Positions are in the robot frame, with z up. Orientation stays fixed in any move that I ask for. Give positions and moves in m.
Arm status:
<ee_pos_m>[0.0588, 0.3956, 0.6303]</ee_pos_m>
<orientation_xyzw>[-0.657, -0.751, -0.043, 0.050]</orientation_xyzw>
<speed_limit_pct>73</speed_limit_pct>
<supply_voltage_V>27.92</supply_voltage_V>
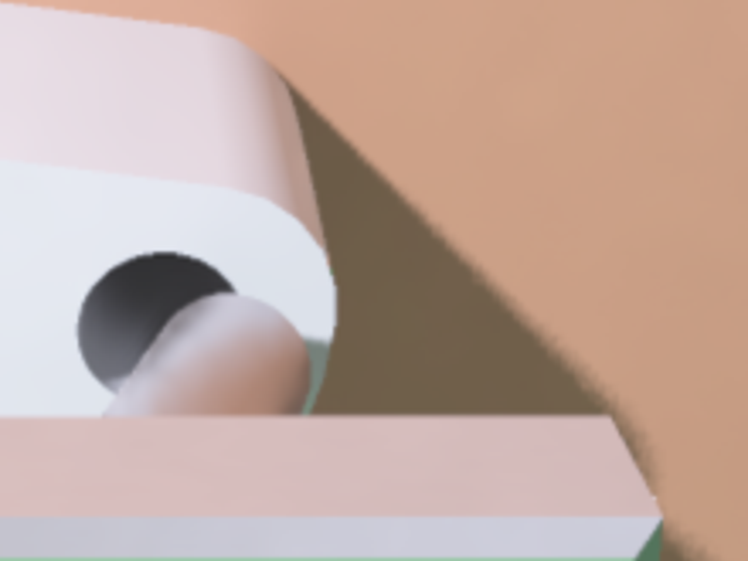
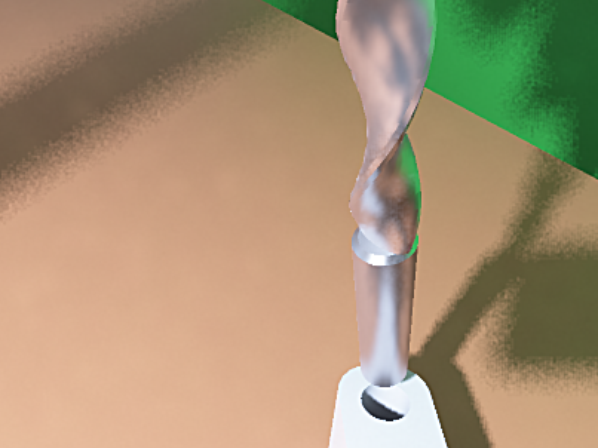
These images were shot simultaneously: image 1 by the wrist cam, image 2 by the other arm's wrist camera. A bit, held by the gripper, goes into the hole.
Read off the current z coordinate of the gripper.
0.6303 m

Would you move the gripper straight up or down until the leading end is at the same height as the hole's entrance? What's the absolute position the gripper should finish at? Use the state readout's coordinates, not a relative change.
[0.0588, 0.3956, 0.6228]
